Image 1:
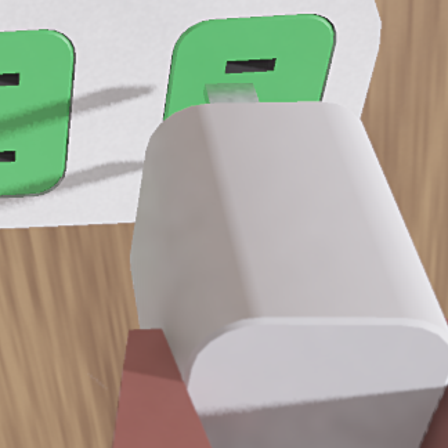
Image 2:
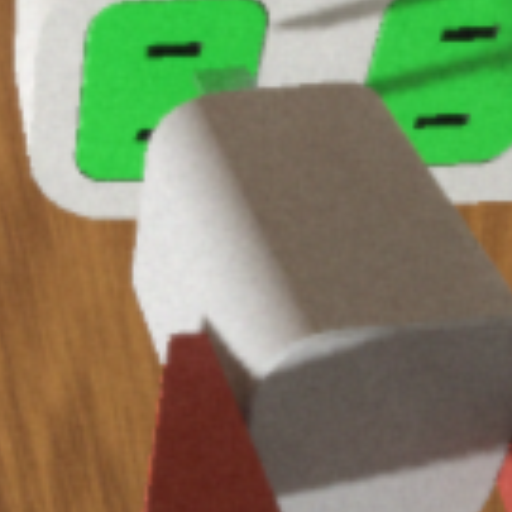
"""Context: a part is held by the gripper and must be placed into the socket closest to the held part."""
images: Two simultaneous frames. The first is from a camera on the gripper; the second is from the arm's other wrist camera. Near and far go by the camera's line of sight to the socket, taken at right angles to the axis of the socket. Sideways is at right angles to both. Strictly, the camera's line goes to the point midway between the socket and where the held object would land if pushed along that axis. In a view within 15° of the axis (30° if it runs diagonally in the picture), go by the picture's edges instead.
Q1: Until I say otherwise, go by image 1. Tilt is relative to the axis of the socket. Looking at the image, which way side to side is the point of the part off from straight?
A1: Right
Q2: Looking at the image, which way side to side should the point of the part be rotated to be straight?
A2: Left
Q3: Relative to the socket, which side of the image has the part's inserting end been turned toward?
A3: Right
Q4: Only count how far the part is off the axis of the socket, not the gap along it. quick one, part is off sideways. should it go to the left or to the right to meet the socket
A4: to the right
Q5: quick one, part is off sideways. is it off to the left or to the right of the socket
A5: to the left
